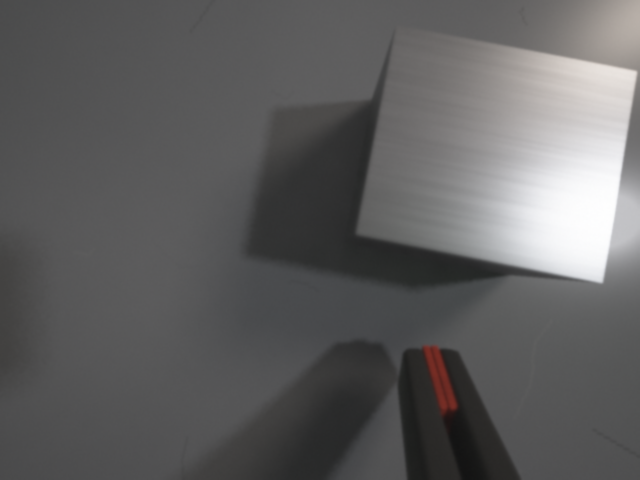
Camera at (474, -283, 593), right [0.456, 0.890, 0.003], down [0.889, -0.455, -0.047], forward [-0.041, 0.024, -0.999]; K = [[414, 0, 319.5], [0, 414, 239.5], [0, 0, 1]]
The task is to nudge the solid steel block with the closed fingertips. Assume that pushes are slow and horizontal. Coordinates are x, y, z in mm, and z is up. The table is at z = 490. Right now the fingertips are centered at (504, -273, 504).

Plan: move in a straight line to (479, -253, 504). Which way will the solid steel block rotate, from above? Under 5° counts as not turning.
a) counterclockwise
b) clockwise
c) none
c
